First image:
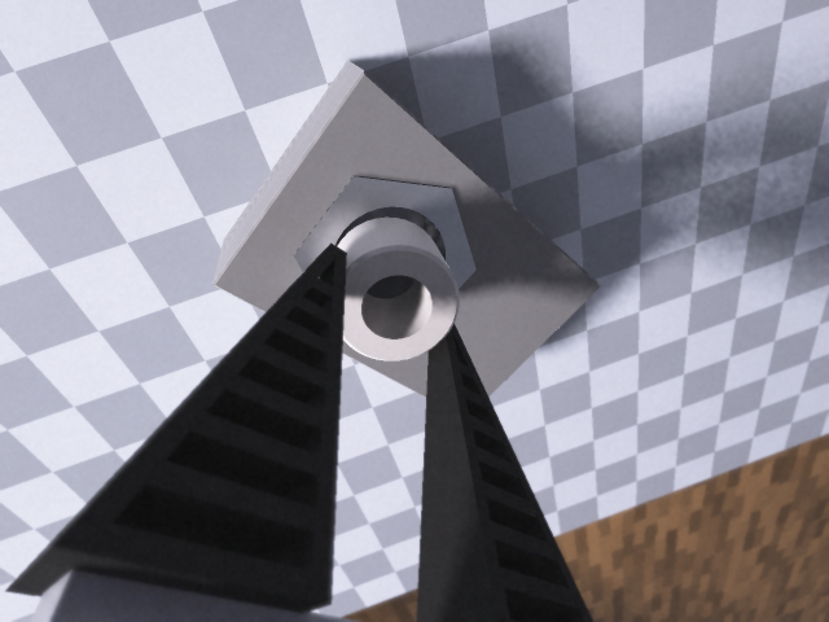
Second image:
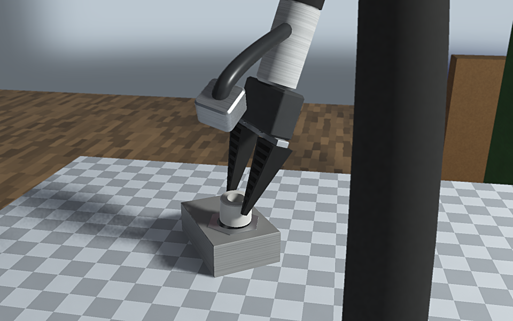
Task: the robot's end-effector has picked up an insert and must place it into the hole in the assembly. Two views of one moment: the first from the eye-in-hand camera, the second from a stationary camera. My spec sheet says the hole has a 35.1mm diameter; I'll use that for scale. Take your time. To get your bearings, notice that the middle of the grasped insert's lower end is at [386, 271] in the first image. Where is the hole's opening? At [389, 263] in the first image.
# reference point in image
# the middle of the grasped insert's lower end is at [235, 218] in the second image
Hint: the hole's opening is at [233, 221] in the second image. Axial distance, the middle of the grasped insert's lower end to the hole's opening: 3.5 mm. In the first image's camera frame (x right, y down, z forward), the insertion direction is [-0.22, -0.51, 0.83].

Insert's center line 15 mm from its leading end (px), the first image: [392, 292]
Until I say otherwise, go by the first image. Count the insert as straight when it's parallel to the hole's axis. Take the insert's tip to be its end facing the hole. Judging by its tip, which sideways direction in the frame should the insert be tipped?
Left
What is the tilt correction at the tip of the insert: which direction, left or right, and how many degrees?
Left, 3°
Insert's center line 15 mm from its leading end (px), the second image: [235, 205]
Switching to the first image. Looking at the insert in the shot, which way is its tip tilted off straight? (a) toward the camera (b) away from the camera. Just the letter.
b
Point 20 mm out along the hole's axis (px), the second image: [233, 203]
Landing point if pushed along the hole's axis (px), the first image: [384, 266]
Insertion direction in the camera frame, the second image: [0.00, 0.94, 0.35]
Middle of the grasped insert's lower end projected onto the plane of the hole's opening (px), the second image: [235, 221]
